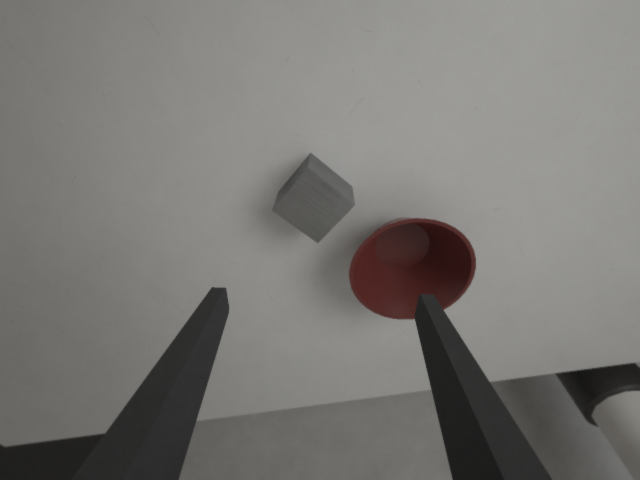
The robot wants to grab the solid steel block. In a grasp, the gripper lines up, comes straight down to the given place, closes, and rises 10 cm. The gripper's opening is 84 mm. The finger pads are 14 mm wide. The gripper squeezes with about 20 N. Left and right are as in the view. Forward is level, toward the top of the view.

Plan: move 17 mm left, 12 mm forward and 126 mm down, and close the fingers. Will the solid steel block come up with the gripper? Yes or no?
No

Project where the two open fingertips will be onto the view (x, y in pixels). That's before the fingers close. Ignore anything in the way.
(246, 173) and (359, 177)

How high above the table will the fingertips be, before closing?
42 mm
